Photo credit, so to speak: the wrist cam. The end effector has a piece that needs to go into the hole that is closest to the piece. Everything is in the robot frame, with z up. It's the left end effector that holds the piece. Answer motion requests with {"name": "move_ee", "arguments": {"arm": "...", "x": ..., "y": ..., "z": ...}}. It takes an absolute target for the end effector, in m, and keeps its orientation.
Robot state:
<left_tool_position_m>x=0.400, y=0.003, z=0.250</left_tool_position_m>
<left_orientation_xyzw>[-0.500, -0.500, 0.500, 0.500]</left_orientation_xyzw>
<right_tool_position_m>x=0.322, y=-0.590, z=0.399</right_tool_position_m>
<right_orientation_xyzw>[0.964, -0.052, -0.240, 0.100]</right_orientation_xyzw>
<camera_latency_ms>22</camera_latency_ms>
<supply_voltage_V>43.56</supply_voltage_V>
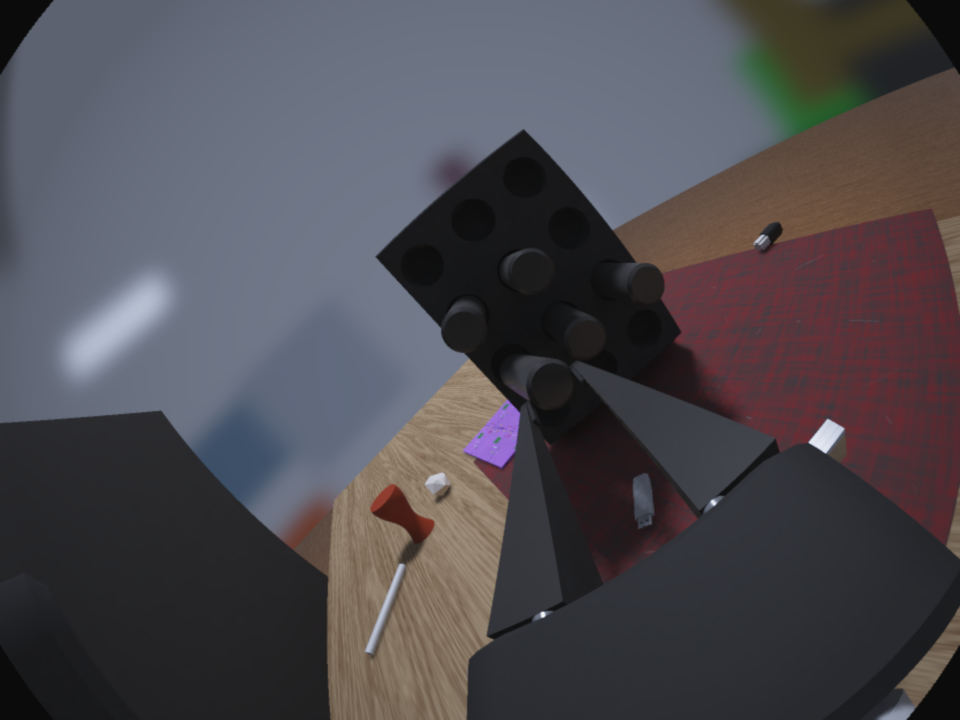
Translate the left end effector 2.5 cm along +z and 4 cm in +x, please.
{"name": "move_ee", "arguments": {"arm": "left", "x": 0.440, "y": 0.003, "z": 0.275}}
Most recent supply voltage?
43.56 V
